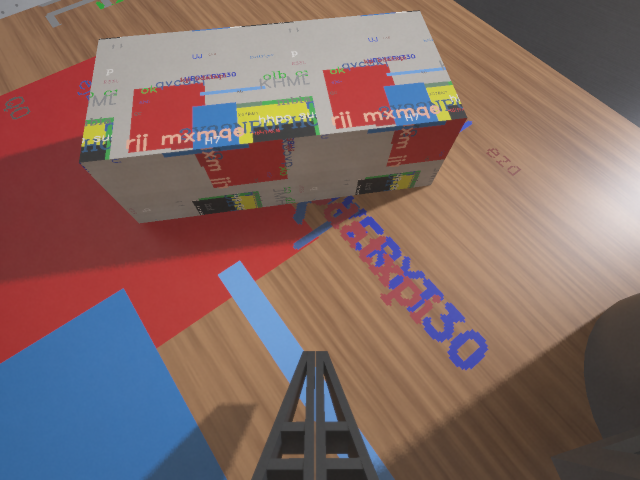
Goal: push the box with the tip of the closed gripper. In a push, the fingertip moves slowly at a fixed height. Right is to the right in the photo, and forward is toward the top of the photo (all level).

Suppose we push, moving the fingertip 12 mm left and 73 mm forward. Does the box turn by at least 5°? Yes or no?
No
